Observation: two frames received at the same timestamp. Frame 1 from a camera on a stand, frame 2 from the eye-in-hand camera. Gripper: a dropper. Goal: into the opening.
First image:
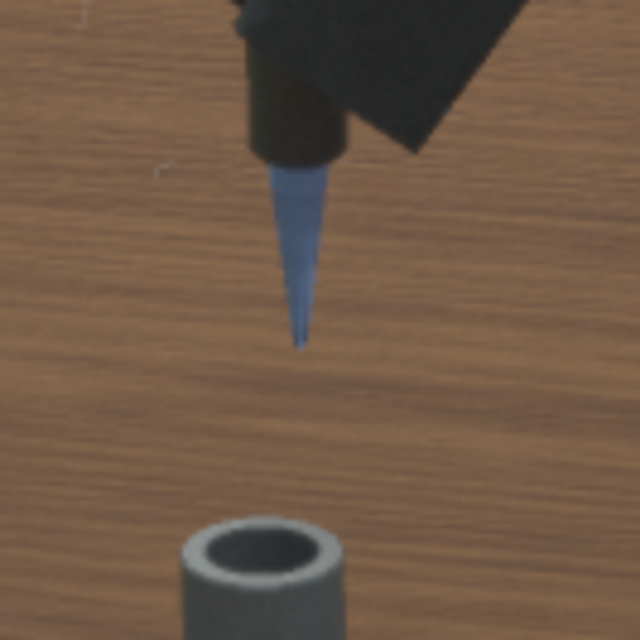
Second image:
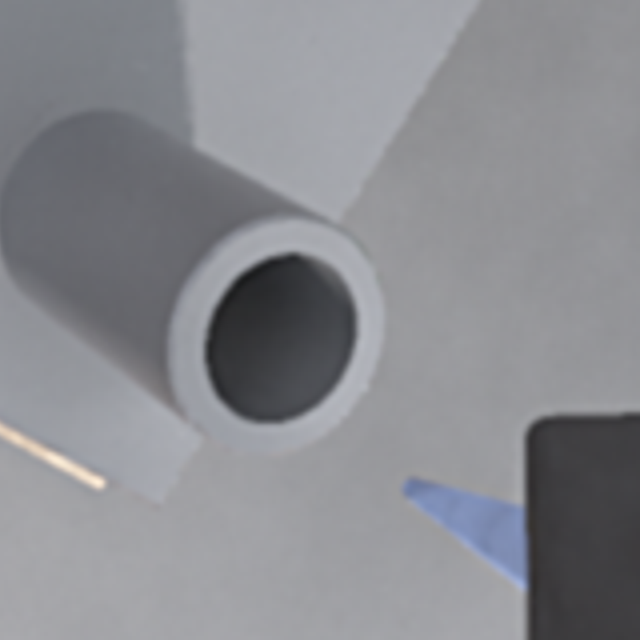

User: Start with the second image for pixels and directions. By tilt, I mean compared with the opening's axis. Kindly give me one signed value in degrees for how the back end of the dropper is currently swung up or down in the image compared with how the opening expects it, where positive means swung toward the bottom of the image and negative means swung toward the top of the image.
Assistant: -5.1°
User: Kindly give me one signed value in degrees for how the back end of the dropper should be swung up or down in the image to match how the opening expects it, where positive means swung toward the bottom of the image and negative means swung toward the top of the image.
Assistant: +5.1°
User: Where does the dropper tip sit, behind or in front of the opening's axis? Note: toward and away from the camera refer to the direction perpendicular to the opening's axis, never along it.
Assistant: in front
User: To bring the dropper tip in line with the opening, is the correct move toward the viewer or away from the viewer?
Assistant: away
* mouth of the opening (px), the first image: [262, 550]
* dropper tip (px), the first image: [299, 345]
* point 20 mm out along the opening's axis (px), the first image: [259, 390]
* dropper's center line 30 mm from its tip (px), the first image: [297, 100]
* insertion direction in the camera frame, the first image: [0.01, 0.85, 0.52]
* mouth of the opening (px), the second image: [283, 340]
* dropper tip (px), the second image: [411, 488]
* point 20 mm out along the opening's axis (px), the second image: [427, 434]
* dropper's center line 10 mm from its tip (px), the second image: [498, 531]
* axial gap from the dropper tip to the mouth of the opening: 25.1 mm
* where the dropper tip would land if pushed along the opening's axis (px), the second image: [229, 362]
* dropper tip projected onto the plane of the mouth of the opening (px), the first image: [302, 547]
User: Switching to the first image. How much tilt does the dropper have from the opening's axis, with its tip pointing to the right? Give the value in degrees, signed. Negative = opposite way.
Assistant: -0.2
